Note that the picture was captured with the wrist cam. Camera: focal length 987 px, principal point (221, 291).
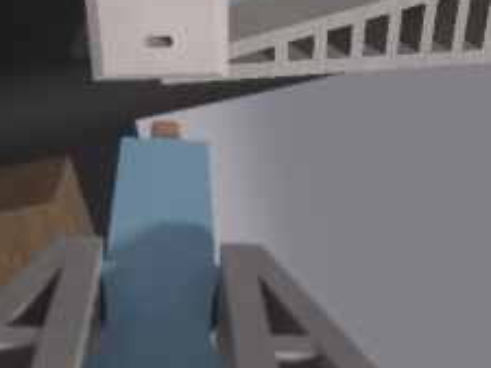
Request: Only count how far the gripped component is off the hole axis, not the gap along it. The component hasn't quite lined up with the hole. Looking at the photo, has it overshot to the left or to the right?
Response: It has overshot to the right.
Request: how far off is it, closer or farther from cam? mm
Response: farther, 1.1 mm
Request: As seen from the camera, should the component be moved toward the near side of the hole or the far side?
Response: near
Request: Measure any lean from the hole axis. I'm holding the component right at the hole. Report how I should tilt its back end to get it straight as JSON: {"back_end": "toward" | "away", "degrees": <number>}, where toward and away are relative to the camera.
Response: {"back_end": "away", "degrees": 10}
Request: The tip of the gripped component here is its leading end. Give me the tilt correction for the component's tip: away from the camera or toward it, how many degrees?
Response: Toward the camera, 10°
